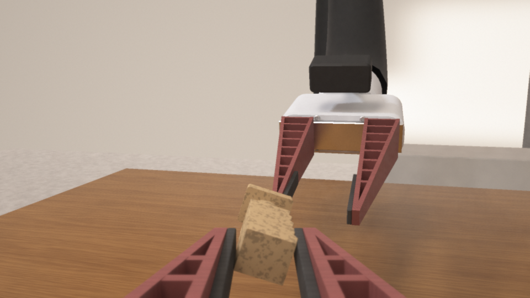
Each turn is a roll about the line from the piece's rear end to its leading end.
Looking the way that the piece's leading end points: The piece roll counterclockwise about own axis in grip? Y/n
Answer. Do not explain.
no

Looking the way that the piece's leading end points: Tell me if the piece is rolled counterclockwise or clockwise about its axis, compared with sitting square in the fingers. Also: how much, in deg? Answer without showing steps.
clockwise, 18 degrees
